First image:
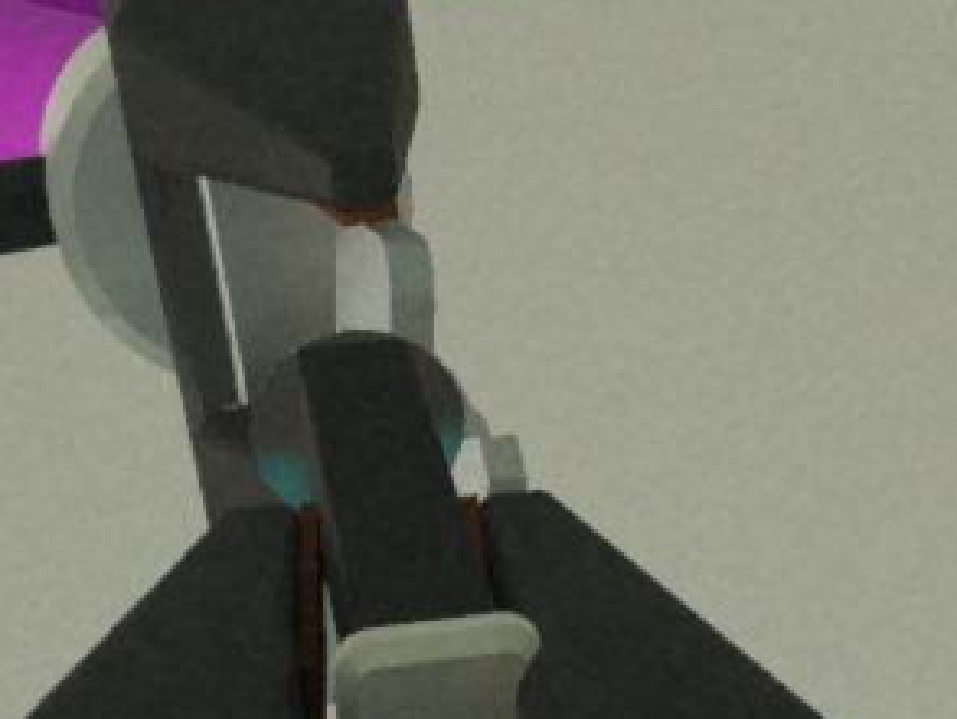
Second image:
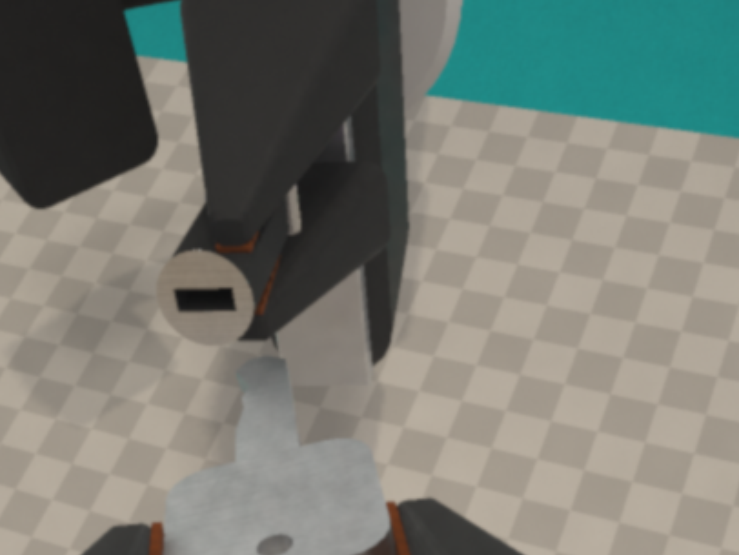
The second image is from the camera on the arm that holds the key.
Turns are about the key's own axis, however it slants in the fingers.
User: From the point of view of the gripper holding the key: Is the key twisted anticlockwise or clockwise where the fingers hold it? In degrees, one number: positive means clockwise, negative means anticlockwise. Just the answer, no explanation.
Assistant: -9

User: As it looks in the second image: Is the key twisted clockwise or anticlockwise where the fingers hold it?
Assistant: Anticlockwise
